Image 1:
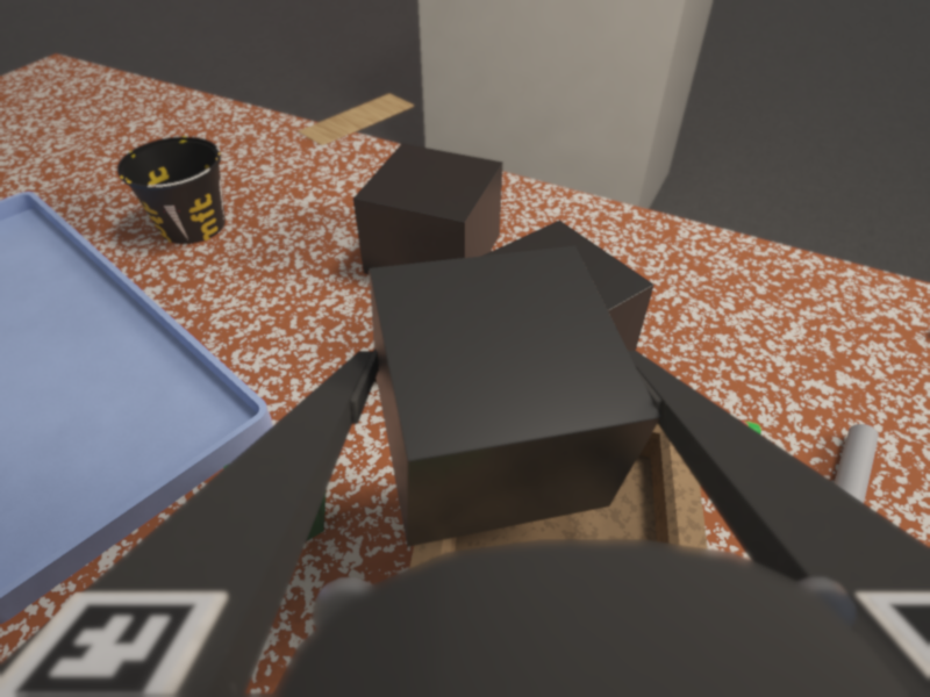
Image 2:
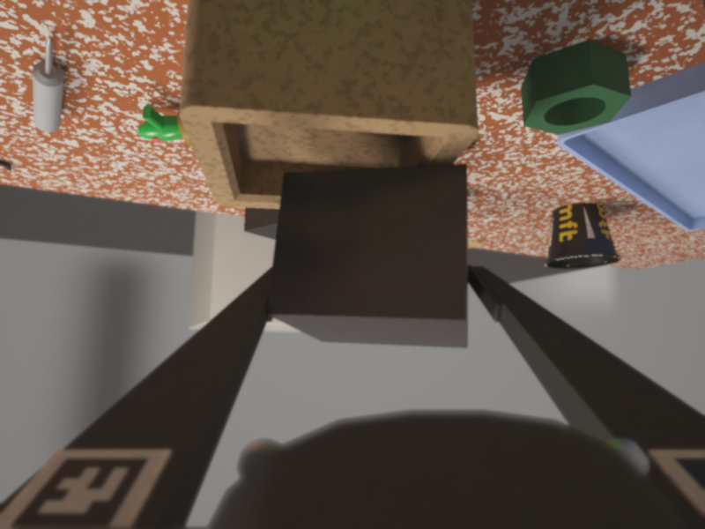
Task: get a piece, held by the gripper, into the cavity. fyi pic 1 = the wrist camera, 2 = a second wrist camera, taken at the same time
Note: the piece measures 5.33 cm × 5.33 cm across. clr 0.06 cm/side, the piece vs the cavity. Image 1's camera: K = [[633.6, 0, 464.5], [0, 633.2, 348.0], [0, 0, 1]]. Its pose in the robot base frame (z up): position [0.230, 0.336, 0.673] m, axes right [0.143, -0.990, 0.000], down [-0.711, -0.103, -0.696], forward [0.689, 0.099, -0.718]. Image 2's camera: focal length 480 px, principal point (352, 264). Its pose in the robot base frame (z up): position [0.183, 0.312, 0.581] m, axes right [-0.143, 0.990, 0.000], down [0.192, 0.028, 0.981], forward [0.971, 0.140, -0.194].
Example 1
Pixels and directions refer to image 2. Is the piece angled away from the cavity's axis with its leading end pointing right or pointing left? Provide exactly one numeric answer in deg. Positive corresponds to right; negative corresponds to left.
4
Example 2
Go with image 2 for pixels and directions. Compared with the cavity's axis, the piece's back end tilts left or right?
Left
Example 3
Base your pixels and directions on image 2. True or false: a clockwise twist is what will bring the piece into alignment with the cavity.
True
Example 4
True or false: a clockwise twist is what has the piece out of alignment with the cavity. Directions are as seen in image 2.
False
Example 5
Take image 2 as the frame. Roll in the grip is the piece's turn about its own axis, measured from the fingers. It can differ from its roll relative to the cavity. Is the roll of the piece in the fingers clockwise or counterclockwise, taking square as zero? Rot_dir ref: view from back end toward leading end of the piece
Counterclockwise
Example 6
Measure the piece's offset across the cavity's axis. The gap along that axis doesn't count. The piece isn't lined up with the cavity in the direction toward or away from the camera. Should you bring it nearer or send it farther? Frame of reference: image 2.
Nearer
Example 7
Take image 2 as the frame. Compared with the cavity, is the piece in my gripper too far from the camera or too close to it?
It's too far from the camera.
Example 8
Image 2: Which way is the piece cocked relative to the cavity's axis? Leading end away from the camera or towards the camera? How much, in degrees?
Away, 5°
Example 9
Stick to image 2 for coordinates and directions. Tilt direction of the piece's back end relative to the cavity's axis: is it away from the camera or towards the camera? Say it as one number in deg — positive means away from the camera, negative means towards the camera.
-5
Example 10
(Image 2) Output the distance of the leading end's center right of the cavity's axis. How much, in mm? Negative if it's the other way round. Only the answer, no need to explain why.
19.9
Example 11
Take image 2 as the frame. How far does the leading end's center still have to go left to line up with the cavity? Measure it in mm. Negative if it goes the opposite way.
19.9
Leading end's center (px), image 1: (485, 436)
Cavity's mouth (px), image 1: (562, 499)
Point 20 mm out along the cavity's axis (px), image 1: (572, 455)
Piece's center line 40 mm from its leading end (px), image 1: (502, 345)
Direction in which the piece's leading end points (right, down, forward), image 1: [-0.07, 0.63, 0.78]
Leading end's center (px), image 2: (386, 205)
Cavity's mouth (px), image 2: (324, 174)
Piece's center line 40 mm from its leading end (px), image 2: (379, 323)
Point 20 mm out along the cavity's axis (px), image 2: (323, 238)
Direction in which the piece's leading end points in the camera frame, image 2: [0.07, -0.96, 0.28]
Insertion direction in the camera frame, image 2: [0.00, -0.98, 0.19]
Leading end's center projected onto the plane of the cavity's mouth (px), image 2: (386, 193)
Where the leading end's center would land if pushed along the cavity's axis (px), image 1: (485, 445)
